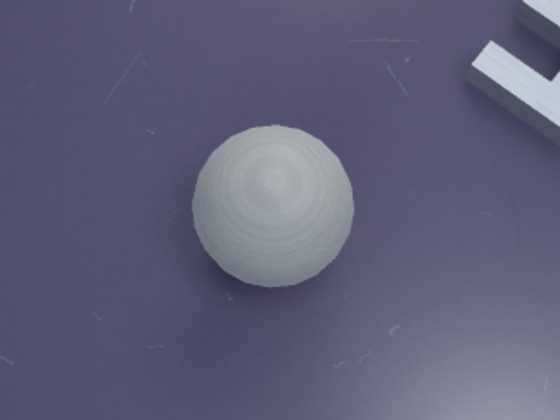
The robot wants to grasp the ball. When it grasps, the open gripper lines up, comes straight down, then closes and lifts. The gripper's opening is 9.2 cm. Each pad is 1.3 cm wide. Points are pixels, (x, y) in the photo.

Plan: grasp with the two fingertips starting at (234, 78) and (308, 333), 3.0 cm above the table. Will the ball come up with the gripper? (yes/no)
yes
